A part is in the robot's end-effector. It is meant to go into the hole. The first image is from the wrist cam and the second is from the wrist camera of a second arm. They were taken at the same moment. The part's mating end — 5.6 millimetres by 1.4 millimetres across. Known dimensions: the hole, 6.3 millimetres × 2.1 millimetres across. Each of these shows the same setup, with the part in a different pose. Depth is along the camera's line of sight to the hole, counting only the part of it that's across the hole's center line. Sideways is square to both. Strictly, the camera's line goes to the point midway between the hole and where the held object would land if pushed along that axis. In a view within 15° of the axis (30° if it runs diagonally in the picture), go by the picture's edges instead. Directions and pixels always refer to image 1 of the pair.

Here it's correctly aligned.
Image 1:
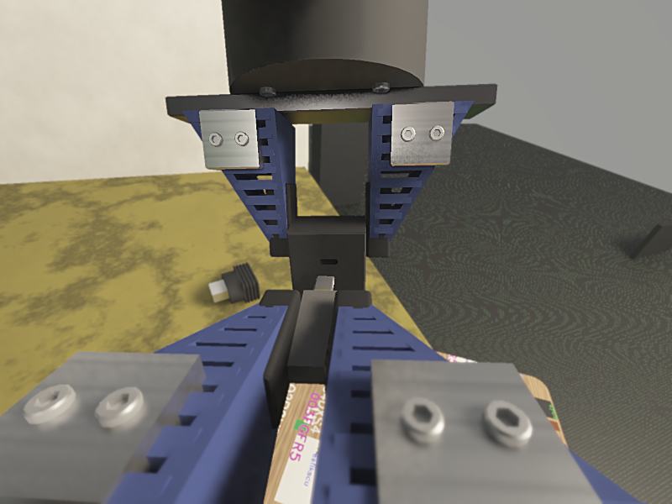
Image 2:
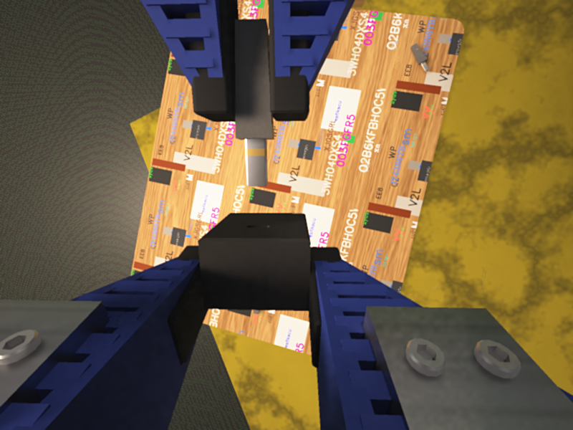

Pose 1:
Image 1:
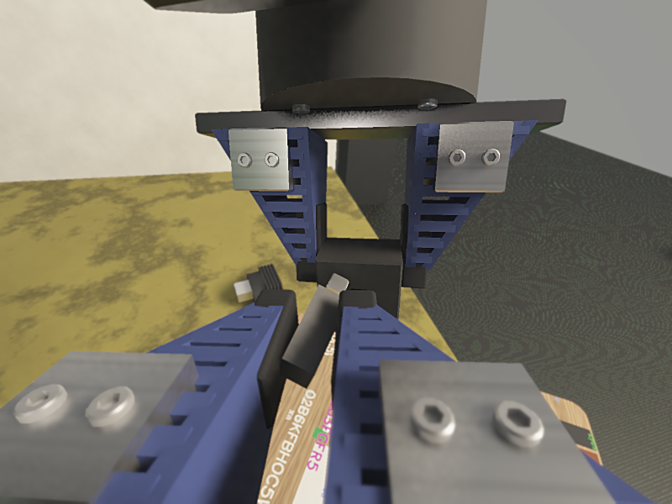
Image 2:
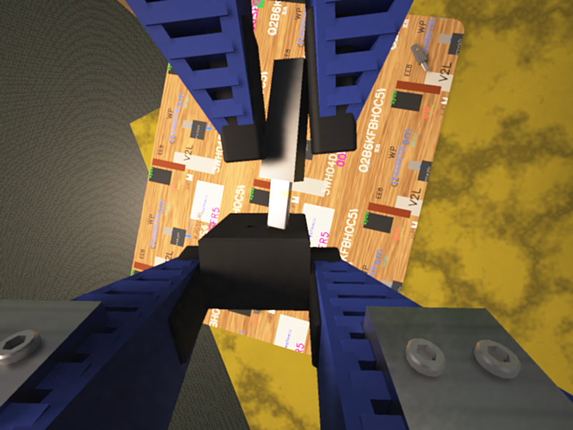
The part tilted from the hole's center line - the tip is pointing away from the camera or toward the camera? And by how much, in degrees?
Toward, 1 degree

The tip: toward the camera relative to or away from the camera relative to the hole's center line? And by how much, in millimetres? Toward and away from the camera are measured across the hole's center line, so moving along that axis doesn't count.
Toward, 4 mm

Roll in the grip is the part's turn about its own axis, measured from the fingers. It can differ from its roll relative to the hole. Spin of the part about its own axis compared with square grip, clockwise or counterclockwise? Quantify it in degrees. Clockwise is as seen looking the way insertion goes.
Clockwise, 24 degrees

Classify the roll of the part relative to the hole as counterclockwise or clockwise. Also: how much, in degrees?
Clockwise, 25 degrees

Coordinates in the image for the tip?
(340, 278)

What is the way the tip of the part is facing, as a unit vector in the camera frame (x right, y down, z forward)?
[0.25, -0.42, 0.87]

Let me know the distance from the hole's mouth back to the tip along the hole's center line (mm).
2 mm

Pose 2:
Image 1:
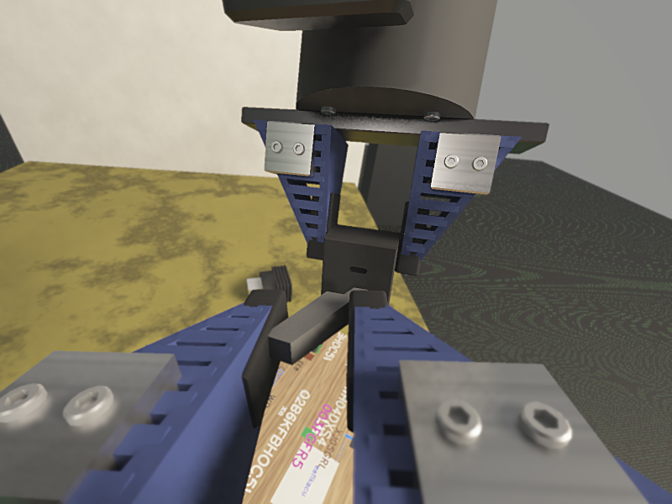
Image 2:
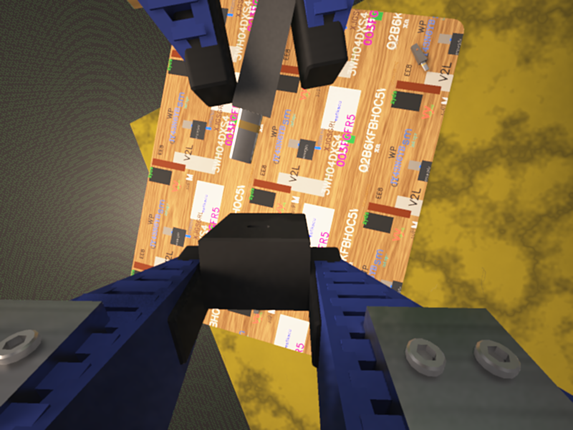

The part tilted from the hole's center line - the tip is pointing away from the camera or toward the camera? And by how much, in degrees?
Away, 1 degree

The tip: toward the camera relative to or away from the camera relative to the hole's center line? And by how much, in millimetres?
Toward, 2 mm

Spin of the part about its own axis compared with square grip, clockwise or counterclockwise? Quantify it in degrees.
Counterclockwise, 1 degree

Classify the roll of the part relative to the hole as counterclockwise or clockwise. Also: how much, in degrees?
Counterclockwise, 9 degrees

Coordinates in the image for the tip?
(360, 290)

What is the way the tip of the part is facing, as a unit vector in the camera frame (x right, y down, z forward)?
[0.51, -0.20, 0.84]

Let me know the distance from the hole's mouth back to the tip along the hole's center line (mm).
17 mm

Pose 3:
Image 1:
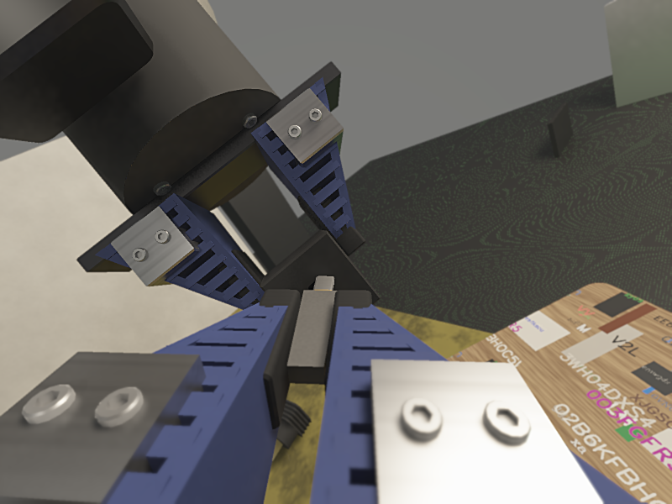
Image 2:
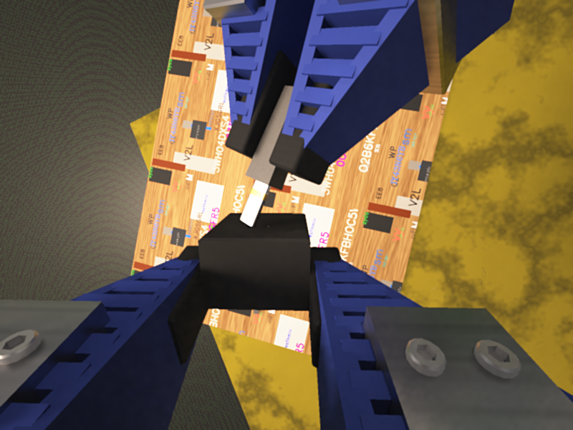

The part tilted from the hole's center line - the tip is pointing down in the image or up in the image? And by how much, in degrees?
Up, 19 degrees

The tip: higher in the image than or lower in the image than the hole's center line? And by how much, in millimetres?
Higher, 2 mm

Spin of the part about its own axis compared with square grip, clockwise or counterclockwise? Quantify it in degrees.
0 degrees

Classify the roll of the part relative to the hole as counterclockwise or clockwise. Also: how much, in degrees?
Clockwise, 37 degrees

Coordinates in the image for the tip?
(325, 278)

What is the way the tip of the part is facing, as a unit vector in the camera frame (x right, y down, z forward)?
[0.06, -0.42, 0.91]

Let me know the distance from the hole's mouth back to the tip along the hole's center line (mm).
1 mm

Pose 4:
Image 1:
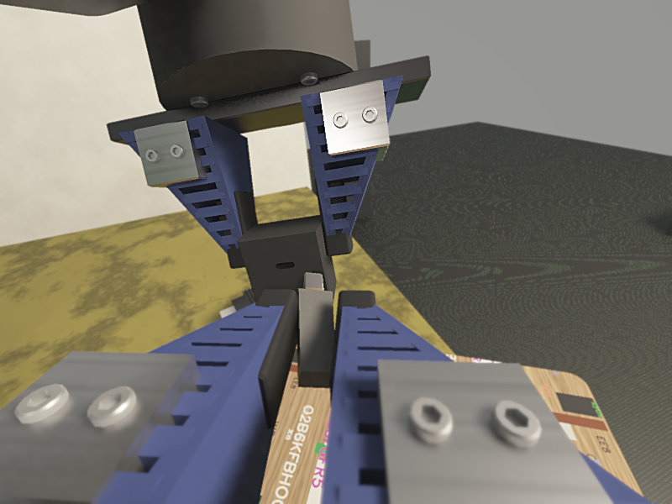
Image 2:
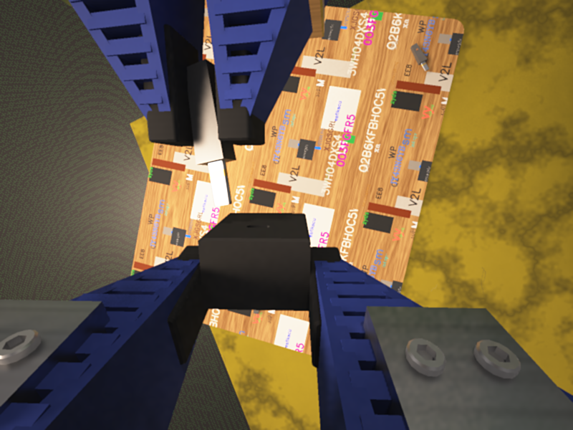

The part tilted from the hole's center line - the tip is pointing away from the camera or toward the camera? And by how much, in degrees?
Toward, 2 degrees

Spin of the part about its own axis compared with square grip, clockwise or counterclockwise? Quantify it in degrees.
Clockwise, 12 degrees

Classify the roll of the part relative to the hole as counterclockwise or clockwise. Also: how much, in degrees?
Clockwise, 20 degrees

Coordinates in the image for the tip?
(313, 274)

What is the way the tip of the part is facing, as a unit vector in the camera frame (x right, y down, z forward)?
[-0.09, -0.48, 0.87]

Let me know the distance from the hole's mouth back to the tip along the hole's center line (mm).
5 mm

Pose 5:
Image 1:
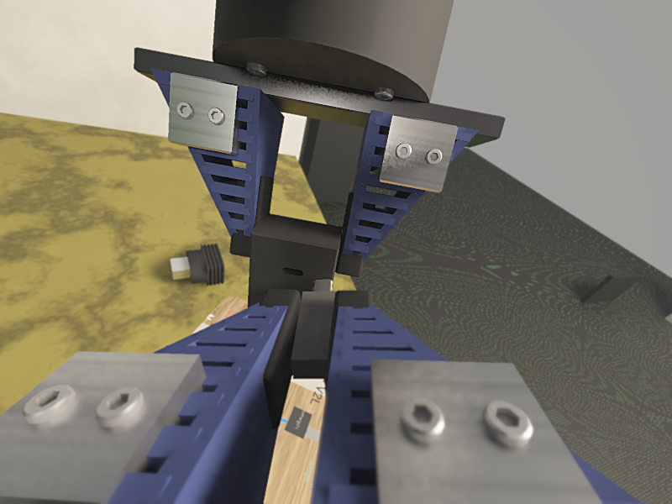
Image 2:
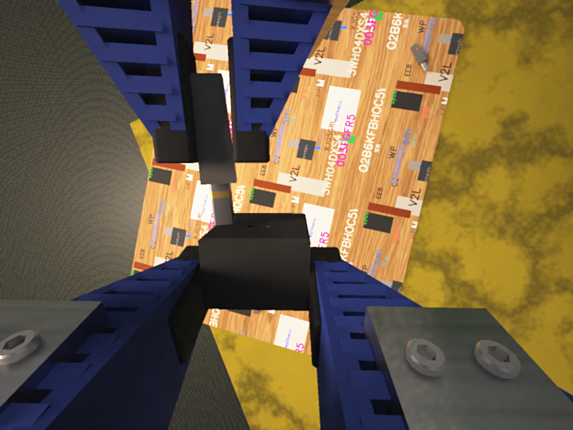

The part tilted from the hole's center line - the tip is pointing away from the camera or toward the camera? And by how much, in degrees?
Away, 5 degrees

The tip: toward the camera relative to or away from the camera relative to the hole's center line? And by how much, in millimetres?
0 mm

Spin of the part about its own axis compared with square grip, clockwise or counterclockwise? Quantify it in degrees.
0 degrees

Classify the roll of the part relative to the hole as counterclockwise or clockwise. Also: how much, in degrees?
Counterclockwise, 11 degrees

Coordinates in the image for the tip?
(323, 281)

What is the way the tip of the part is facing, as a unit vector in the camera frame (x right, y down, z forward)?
[0.02, -0.35, 0.94]

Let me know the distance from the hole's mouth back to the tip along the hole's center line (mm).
0 mm
